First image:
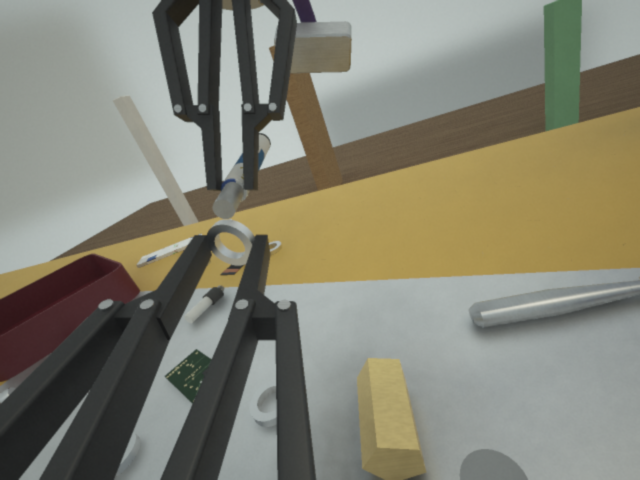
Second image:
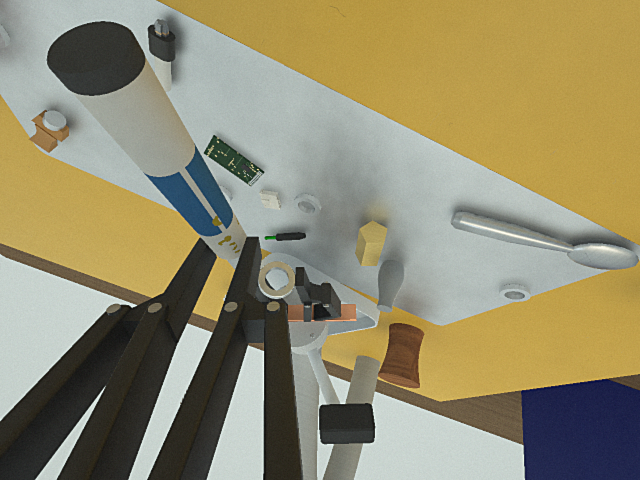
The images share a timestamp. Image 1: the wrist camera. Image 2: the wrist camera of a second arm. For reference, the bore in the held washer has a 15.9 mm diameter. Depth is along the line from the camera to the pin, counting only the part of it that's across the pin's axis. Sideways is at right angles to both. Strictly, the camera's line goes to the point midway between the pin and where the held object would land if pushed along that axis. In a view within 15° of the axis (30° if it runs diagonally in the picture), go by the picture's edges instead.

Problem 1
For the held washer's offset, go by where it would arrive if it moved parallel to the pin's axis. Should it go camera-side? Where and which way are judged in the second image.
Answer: No.

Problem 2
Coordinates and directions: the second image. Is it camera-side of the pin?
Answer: Yes.

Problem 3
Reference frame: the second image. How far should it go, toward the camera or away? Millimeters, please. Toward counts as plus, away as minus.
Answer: -8.2 mm

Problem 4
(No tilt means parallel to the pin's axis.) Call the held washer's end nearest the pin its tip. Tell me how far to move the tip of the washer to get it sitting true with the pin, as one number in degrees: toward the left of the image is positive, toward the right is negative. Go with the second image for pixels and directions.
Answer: 10°

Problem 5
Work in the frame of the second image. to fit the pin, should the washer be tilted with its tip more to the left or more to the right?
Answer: left

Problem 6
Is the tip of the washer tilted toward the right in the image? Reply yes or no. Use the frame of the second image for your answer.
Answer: yes

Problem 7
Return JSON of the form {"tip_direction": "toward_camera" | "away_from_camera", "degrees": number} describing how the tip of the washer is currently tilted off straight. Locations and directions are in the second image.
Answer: {"tip_direction": "toward_camera", "degrees": 7}

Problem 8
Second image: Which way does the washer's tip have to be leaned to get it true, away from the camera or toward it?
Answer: Away

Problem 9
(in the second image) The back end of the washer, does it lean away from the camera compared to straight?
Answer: Yes

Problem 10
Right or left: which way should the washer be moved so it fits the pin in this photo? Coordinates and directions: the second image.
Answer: left

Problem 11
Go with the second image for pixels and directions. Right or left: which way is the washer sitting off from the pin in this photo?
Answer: right
